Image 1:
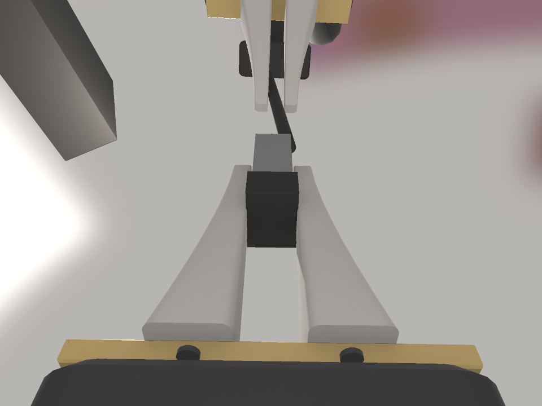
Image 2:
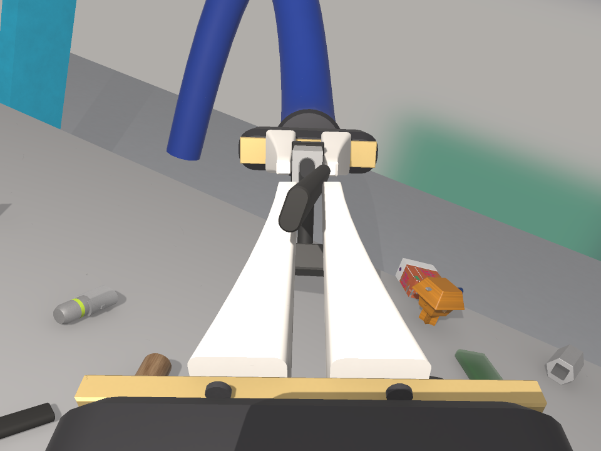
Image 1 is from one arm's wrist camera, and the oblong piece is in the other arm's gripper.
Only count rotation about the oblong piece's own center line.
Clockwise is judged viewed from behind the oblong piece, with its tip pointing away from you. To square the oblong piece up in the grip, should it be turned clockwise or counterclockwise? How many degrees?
Counterclockwise, 19.5 degrees
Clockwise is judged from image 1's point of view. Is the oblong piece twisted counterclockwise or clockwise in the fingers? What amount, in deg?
Counterclockwise, 19.5 degrees
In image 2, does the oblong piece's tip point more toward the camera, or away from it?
Away
